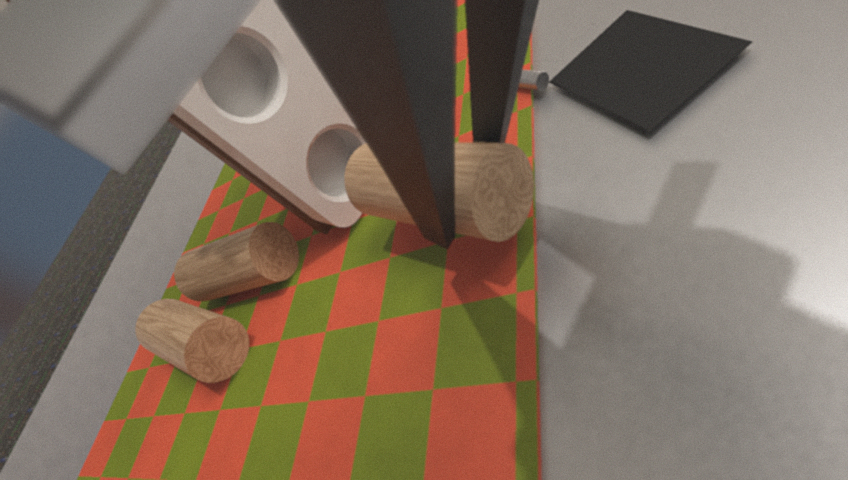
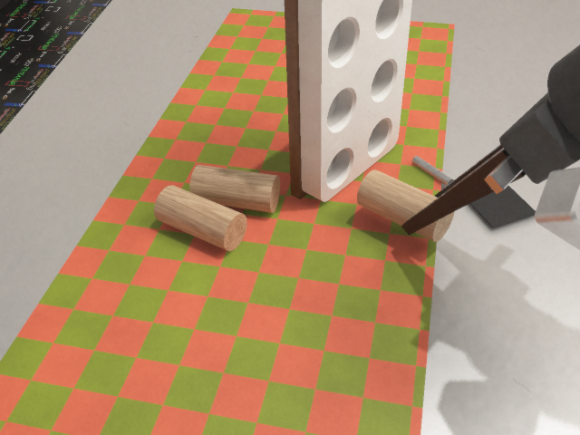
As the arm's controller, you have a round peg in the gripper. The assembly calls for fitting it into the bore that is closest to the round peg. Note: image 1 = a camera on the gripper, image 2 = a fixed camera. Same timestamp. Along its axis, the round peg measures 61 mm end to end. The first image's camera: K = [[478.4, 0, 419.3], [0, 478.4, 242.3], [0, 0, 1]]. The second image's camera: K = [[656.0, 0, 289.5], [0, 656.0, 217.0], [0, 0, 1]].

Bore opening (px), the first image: [341, 163]
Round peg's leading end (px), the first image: [375, 179]
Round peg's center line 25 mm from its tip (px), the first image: [419, 183]
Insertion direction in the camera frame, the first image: [-0.66, -0.18, 0.73]
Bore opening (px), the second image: [340, 168]
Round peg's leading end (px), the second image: [368, 187]
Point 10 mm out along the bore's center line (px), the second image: [351, 173]
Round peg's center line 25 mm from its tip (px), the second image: [398, 201]
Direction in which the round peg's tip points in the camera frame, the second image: [-0.76, -0.41, 0.50]
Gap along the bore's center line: 28.9 mm
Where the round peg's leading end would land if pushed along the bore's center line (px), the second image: [336, 171]
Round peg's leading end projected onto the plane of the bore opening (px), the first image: [334, 173]
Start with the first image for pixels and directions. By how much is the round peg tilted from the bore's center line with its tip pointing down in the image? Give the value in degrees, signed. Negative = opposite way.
+1
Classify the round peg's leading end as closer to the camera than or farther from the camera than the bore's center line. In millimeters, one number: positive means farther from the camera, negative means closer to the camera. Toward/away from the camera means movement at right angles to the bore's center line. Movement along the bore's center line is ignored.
-2.6
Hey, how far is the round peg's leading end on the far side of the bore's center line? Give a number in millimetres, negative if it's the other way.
-2.6
